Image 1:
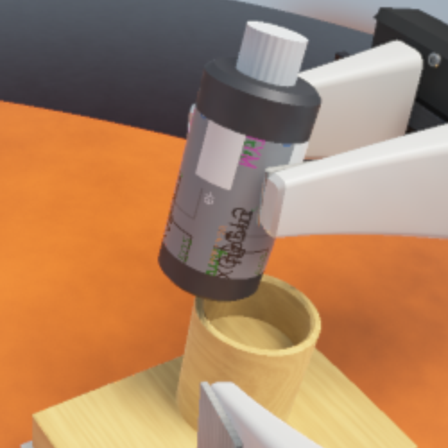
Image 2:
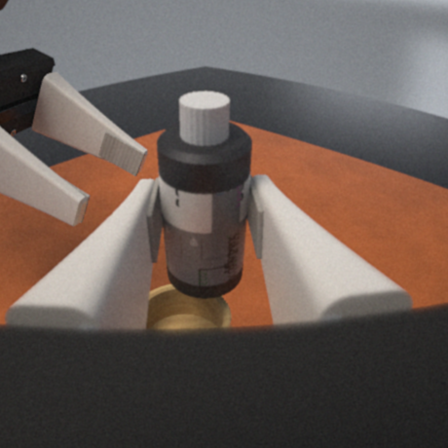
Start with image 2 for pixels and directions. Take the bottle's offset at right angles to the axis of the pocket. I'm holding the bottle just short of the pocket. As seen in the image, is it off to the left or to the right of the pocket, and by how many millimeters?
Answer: To the right, 10 mm

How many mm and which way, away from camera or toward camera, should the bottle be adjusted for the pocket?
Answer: 14 mm toward the camera.

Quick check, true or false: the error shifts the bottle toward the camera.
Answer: False

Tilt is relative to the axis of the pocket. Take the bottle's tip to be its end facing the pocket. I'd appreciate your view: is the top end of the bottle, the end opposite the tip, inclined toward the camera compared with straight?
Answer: Yes

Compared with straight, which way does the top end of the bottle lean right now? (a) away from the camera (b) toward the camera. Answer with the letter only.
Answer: b
